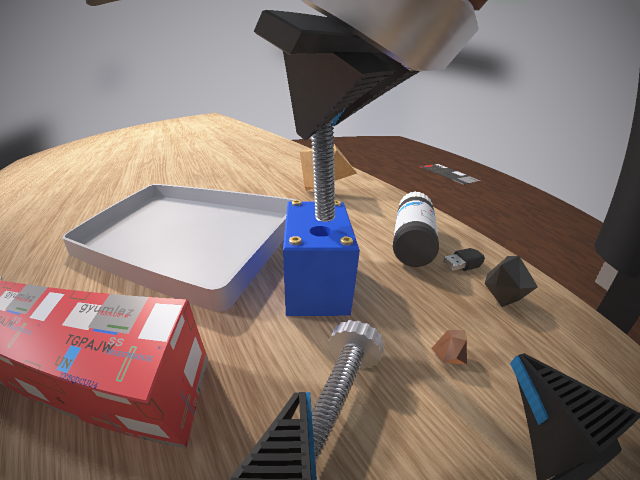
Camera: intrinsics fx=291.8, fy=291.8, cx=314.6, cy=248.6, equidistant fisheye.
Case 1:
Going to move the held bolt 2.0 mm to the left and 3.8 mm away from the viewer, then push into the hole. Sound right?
No. That move goes the wrong way. Swing the held bolt's top 4 degrees to the right and 7 degrees away from the viewer, pivoting on its leading end. Shift the held bolt 2.0 mm to the left and 3.8 mm toward the viewer. Then slide it straight in.
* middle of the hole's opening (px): [320, 231]
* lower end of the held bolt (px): [325, 217]
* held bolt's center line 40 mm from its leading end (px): [322, 139]
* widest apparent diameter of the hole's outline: 23 px
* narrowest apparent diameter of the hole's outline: 11 px
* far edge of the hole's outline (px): [320, 225]
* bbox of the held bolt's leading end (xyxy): [315, 212, 334, 222]
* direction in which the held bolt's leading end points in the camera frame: [0.04, 0.78, 0.62]
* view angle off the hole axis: 62 degrees
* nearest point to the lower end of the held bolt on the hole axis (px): [321, 220]
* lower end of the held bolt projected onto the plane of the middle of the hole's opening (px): [324, 227]
